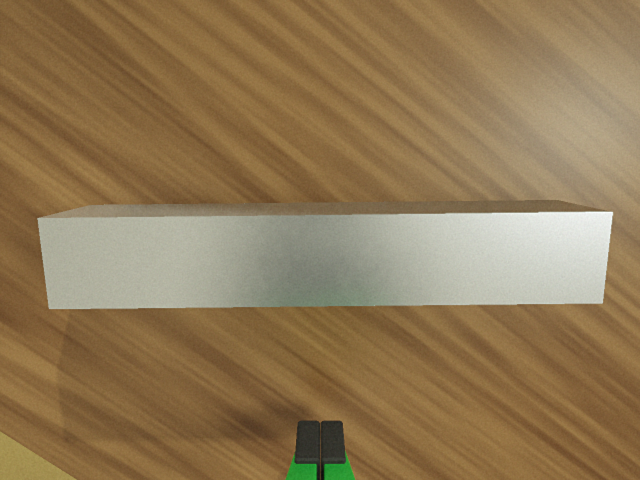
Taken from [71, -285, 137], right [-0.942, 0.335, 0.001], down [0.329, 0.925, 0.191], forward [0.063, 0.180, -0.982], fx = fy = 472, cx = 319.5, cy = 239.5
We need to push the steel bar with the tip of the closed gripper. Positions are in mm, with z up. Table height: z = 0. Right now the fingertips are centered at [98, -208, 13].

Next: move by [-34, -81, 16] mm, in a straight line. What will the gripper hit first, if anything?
The steel bar

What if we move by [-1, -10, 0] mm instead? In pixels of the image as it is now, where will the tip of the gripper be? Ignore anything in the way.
[312, 402]

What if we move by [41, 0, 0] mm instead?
[190, 475]

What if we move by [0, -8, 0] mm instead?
[309, 409]
